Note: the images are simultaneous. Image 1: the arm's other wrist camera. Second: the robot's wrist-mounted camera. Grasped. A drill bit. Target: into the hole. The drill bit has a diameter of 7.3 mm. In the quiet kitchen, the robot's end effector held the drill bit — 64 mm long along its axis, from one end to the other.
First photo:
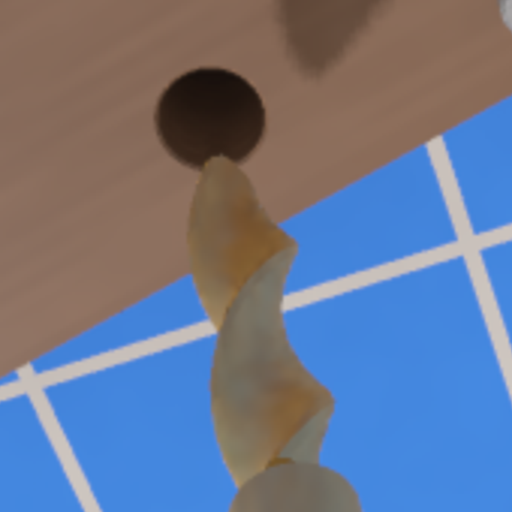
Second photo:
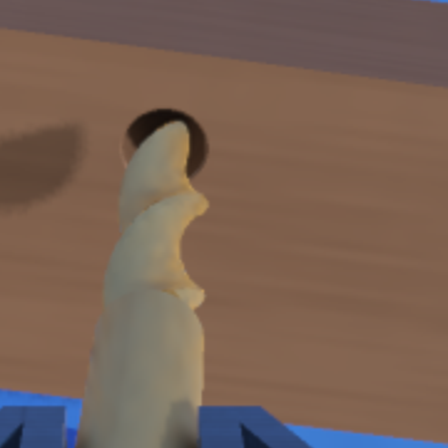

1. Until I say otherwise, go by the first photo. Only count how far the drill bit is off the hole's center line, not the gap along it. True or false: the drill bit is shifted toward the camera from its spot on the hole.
False
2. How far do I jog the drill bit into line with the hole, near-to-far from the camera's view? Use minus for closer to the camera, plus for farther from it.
-2.3 mm
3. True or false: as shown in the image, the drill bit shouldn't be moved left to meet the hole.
False
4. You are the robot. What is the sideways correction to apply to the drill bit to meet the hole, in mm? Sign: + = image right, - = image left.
-1.6 mm
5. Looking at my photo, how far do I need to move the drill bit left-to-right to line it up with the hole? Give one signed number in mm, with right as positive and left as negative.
-1.6 mm
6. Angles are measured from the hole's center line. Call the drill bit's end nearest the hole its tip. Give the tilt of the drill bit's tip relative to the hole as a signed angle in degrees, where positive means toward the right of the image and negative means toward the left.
-5°
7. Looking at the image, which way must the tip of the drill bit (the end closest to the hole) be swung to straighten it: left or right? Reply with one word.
right
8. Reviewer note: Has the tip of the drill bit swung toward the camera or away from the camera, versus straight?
The tip has swung 3° toward the camera.
